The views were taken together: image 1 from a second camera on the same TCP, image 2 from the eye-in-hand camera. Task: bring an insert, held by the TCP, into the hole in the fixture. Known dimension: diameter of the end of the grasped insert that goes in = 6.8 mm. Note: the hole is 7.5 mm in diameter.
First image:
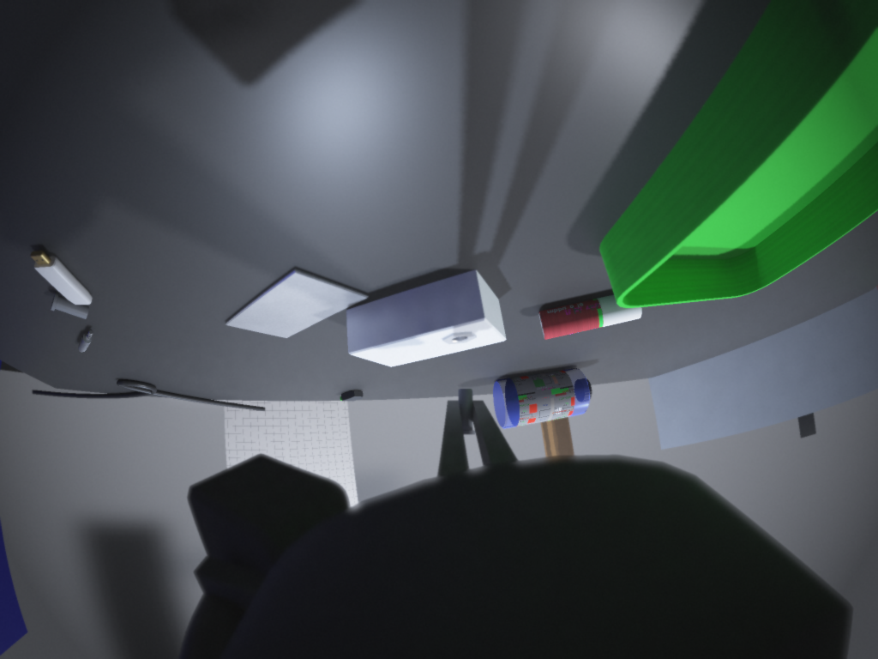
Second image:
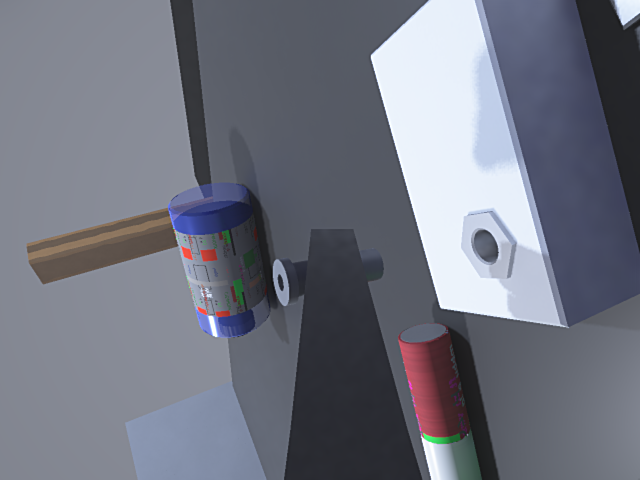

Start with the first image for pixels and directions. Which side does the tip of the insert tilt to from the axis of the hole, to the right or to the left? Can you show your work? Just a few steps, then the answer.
Tip at (465, 389)
20 mm back along its center line: (465, 431)
If it were straight, that would be at (471, 431)
The difference has a component of 5.9 px to the left
At about 2.15 px/mm, that's 5.9 / 2.15 = 2.7 mm
Its tail end leans asin(2.7 / 20) = 8° that way, so its tip points to the right
Answer: Right
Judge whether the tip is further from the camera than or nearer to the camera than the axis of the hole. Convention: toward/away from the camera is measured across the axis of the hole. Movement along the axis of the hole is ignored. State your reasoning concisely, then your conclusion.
The first image: tip at (465, 389), hole at (459, 339)
The second image: tip at (375, 264), hole at (484, 246)
Let g be the gap along the axis, d the offset away from the first image's camera, and s the offset to the right in the first image
s ≈ -0.9 mm
In the first image it looks 24.0 mm out along the axis: 0.96 g + 0.28 d = 24.0
In the second image it looks -4.3 mm across the axis (down is positive): -0.48 d + 0.88 s = -4.3
Solving: g = 22.9 mm, d = 7.3 mm
Answer: Further
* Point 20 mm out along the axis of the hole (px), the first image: (466, 381)
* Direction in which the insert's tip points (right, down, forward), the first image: [0.01, -0.95, 0.31]
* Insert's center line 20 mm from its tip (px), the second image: (287, 281)
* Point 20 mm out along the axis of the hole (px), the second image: (406, 274)
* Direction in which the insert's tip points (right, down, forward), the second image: [0.91, -0.15, 0.38]
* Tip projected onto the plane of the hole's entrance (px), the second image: (460, 234)
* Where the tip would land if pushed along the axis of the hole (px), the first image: (458, 343)
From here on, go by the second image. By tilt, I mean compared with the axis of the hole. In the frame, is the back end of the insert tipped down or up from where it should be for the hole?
up
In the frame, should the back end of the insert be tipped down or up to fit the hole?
down
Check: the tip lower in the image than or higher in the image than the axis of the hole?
Higher
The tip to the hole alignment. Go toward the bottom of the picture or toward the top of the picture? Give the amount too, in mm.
Down, 4.2 mm
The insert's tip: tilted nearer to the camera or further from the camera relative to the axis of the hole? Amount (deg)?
Further, 4 degrees
